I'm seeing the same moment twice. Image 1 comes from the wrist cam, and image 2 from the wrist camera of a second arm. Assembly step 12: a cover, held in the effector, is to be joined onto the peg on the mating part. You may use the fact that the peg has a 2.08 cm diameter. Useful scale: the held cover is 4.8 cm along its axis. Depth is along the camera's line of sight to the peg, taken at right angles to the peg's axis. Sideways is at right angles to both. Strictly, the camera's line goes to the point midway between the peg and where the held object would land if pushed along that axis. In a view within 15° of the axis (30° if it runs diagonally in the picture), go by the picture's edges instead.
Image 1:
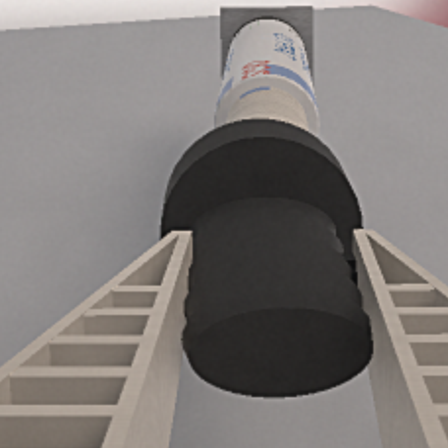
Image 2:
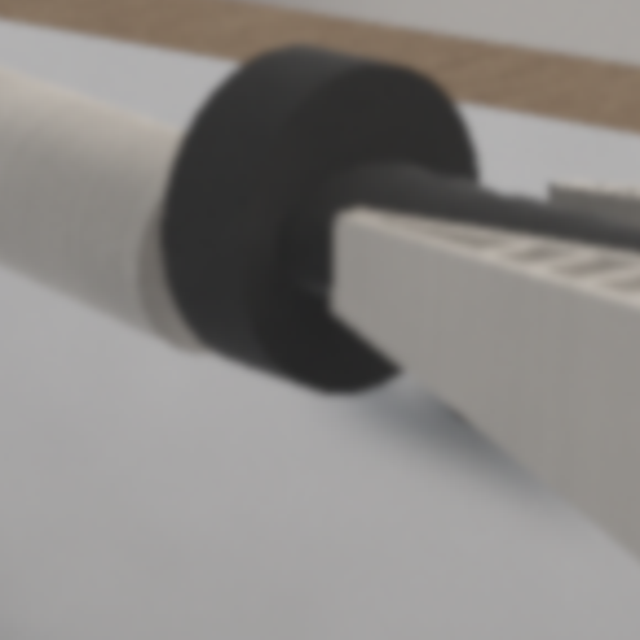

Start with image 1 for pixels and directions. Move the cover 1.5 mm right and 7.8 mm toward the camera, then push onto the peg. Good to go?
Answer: Not yet. That move goes the wrong way. Swing the cover's tail end 4° left, pivoting on its leading end. Shift the cover 1.5 mm right and 7.8 mm away from the camera. Then slide it straight on.
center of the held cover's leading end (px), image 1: (257, 208)
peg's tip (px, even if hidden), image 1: (266, 225)
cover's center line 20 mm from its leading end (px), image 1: (265, 255)
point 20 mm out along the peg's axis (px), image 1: (266, 274)
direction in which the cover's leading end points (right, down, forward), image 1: [-0.04, -0.19, 0.98]
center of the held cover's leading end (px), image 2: (282, 204)
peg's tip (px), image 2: (220, 253)
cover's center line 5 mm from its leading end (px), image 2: (317, 214)
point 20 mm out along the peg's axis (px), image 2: (346, 304)
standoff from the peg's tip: 11.2 mm
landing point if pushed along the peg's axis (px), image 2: (214, 178)
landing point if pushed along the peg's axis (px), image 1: (258, 185)
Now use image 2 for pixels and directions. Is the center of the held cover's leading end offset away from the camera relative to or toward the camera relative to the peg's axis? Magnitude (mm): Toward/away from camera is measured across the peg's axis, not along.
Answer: 4.3 mm toward
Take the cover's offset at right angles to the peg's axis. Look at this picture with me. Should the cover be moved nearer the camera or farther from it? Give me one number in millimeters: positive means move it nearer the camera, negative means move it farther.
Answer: -4.3 mm
